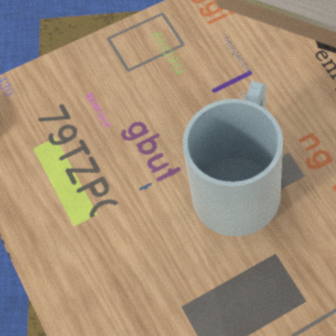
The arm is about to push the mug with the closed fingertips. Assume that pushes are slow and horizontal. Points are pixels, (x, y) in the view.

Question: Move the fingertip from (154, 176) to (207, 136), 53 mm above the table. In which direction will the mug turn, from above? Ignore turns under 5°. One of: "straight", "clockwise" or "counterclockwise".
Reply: clockwise
